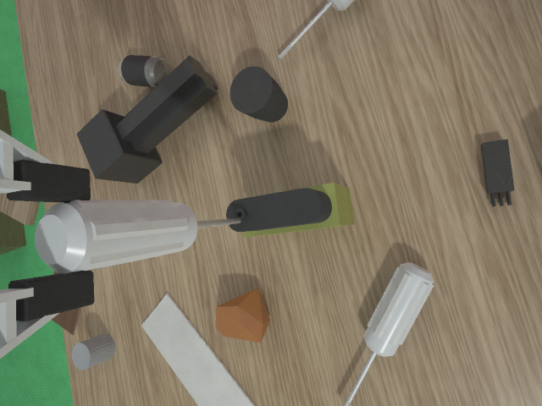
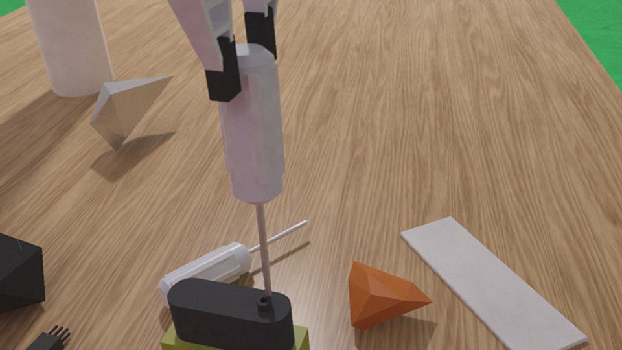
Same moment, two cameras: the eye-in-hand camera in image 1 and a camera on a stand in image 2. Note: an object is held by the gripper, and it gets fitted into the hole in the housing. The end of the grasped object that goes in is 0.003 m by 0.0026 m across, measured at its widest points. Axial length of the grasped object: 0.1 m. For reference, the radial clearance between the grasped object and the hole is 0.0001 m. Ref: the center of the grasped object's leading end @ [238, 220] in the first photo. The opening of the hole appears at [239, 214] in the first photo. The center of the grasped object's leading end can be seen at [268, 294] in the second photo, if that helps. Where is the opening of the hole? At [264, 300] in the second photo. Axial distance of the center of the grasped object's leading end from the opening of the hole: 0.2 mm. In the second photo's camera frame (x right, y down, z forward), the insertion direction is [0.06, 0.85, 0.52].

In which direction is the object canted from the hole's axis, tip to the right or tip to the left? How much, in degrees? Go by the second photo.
left, 1°
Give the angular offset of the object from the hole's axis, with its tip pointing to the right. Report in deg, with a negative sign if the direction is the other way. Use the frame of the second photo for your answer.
-1
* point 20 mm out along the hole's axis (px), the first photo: [218, 213]
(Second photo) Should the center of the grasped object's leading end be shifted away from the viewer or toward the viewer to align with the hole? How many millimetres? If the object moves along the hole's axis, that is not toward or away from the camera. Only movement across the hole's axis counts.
toward, 2.8 mm
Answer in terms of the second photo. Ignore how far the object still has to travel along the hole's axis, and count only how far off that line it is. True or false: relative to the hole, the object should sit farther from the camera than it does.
False
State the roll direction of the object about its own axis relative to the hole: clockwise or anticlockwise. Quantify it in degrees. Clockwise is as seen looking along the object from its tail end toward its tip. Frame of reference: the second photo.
Hard to tell from this view: probably between 17° clockwise and 25° anticlockwise. I'd look again from closer, or from another side.
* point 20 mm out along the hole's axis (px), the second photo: [258, 261]
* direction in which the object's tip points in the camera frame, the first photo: [0.40, 0.00, 0.92]
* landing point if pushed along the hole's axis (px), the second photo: [268, 294]
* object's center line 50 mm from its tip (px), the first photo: [176, 226]
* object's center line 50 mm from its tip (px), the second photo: [257, 186]
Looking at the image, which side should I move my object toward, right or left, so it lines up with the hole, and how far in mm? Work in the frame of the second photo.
Left, 2.1 mm
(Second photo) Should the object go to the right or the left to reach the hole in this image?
The left
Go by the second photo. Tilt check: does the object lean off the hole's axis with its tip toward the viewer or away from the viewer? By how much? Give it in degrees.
toward, 2°
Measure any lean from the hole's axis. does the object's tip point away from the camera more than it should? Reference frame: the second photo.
no
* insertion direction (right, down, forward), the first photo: [0.41, 0.04, 0.91]
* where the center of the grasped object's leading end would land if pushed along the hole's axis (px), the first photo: [239, 220]
